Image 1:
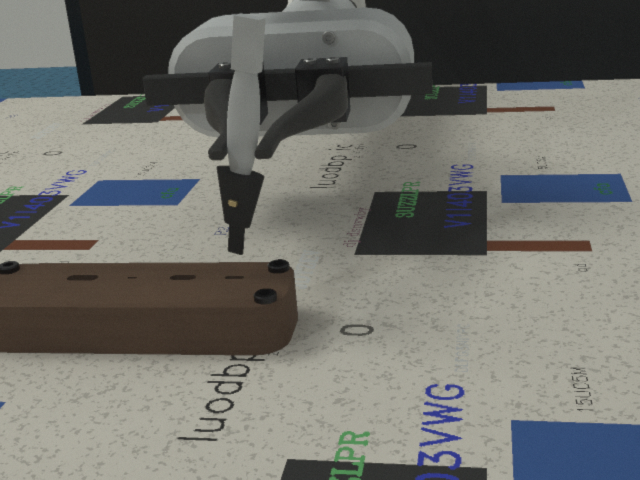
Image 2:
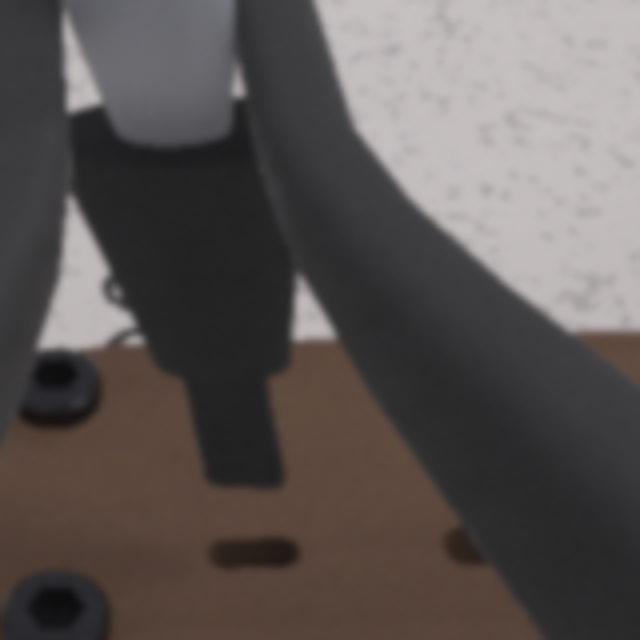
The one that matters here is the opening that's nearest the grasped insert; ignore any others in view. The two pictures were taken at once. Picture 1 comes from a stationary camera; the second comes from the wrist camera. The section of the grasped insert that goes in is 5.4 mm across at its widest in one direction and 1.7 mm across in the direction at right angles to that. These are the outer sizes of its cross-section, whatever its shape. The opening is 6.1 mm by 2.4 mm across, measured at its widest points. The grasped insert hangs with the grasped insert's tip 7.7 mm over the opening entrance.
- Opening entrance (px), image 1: (234, 277)
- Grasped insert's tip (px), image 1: (235, 252)
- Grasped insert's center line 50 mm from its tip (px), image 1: (244, 94)
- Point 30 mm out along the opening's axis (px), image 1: (223, 185)
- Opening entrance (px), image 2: (253, 552)
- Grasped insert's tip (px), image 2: (245, 478)
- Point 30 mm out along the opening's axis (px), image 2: (259, 167)
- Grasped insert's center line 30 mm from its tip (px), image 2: (162, 76)
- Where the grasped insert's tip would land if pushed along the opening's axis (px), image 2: (244, 571)
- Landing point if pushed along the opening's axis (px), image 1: (238, 275)
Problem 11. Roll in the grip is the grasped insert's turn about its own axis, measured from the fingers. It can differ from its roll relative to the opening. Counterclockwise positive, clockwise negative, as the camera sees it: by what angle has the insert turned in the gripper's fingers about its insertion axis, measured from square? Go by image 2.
-18°
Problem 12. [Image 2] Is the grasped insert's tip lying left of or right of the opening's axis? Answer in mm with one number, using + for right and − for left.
-0.6
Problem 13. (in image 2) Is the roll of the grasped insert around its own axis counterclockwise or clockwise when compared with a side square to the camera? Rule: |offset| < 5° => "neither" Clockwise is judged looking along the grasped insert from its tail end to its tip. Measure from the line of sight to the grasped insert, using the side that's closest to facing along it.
Clockwise
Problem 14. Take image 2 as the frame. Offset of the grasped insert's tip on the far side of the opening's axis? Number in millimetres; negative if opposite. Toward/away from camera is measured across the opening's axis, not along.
-1.6
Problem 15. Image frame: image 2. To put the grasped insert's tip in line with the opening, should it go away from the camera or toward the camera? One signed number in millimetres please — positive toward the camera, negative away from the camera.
-1.6
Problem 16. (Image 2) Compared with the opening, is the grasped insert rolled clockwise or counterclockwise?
Clockwise
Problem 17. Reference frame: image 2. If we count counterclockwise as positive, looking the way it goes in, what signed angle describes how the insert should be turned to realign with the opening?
16°
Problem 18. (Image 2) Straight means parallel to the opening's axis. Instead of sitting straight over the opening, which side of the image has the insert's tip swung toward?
Right
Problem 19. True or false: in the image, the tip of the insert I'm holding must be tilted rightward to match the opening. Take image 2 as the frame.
False
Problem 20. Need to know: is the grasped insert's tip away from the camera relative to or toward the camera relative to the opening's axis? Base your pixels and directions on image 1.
Away
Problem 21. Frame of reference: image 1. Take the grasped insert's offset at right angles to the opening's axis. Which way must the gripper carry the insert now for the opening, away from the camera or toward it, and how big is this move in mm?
Toward the camera, 1.2 mm.
